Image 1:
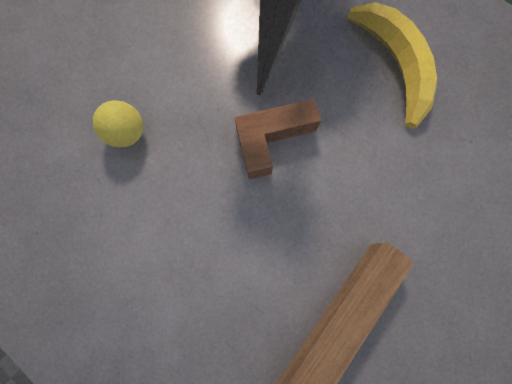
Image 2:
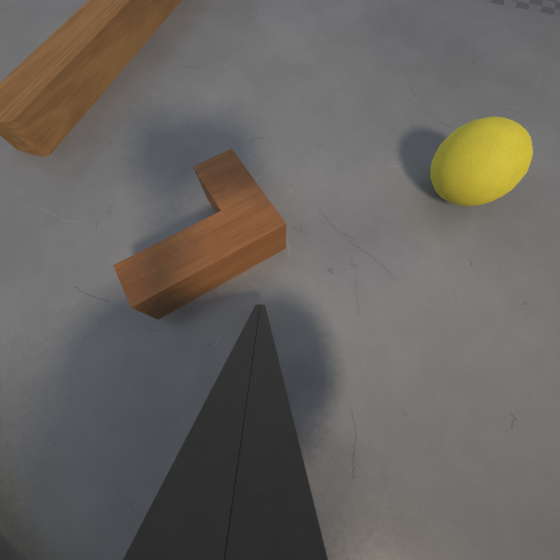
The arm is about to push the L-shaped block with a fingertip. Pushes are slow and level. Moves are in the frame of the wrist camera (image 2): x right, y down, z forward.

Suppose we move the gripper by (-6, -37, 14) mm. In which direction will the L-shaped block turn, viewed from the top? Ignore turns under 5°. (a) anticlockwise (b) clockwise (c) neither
a

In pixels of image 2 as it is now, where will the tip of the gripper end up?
(252, 235)
